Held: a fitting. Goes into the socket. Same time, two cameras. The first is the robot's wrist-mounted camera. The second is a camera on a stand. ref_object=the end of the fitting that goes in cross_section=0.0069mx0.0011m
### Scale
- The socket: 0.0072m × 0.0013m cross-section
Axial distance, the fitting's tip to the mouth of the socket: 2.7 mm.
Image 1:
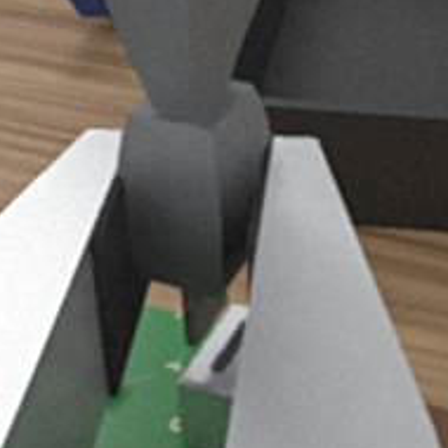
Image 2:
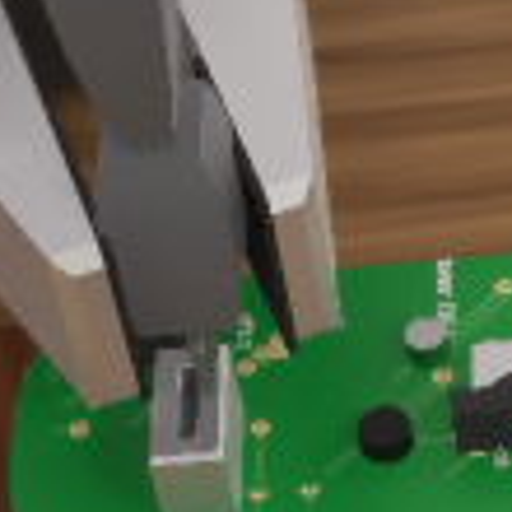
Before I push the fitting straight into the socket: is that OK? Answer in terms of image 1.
No. Shift the fitting 2.2 mm right. Then slide it straight in.
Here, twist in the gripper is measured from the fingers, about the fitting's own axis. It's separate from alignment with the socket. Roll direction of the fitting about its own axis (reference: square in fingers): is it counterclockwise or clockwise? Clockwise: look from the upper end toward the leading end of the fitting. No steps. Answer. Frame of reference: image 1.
clockwise
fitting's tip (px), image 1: (207, 322)
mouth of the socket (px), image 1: (233, 344)
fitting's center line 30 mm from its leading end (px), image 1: (187, 20)
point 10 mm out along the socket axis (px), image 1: (230, 258)
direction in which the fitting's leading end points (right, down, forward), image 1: [-0.06, 0.84, 0.55]
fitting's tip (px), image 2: (210, 364)
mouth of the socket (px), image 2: (188, 400)
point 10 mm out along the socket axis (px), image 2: (163, 306)
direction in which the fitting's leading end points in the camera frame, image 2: [0.08, 0.64, 0.76]
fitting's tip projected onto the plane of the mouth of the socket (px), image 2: (216, 389)
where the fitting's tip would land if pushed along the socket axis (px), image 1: (208, 345)
